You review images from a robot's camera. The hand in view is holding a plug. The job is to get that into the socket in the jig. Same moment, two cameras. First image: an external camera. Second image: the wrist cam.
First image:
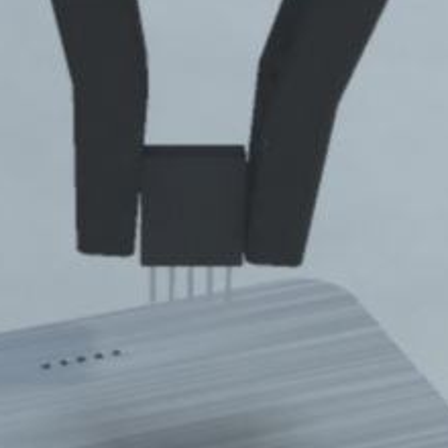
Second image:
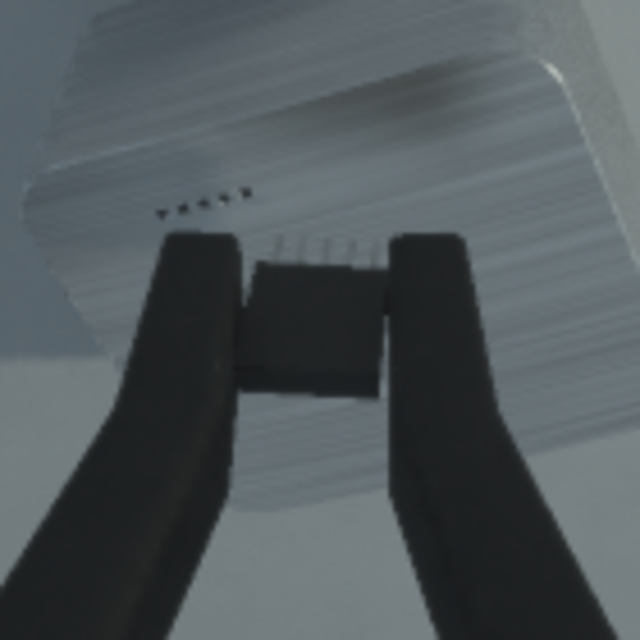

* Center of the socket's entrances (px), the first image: (81, 358)
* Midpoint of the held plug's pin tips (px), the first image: (190, 300)
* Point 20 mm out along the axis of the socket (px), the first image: (85, 232)
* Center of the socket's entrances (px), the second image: (203, 204)
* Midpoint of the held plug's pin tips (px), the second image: (328, 240)
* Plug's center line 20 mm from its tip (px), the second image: (308, 365)
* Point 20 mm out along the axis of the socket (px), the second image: (178, 327)
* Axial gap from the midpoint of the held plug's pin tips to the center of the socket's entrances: 8.1 mm
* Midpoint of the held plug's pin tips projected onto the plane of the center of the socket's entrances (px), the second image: (333, 192)
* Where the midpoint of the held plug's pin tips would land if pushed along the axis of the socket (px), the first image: (187, 350)
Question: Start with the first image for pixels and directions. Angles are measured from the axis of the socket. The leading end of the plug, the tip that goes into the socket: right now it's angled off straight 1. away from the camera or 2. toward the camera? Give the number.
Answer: 2
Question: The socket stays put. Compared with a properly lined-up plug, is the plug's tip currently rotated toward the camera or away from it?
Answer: The tip is rotated 3° toward the camera.
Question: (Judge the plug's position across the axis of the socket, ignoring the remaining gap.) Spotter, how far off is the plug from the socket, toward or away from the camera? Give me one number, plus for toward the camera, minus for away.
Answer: -3.0 mm
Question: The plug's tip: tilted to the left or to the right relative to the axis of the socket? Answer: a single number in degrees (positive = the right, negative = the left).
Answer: +1
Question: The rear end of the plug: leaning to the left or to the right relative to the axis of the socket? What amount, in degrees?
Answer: Left, 1°
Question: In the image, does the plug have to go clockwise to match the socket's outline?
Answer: No.
